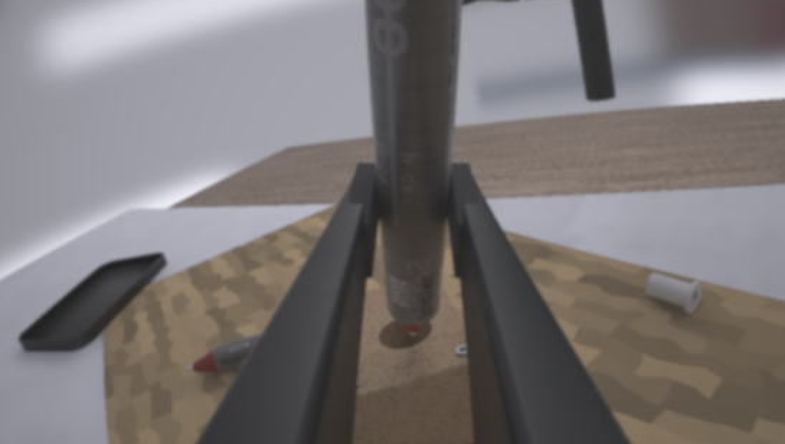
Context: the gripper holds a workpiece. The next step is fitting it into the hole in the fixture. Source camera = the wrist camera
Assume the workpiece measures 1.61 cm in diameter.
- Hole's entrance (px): (405, 331)
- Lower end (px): (413, 333)
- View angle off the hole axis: 55°
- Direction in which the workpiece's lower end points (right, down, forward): [0.00, 0.72, 0.70]
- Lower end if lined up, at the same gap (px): (403, 326)
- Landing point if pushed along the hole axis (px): (414, 339)
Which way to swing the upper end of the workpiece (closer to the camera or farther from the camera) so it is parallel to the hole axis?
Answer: Farther
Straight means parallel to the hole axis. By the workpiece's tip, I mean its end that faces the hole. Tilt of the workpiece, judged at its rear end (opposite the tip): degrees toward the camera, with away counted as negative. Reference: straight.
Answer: 29°
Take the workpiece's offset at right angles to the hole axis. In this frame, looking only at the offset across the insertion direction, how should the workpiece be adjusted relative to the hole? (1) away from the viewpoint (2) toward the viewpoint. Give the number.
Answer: 1
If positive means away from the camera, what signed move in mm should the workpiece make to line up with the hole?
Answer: +5.8 mm
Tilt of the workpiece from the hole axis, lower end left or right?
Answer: Left
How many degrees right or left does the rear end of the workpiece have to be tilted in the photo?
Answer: 7° left.
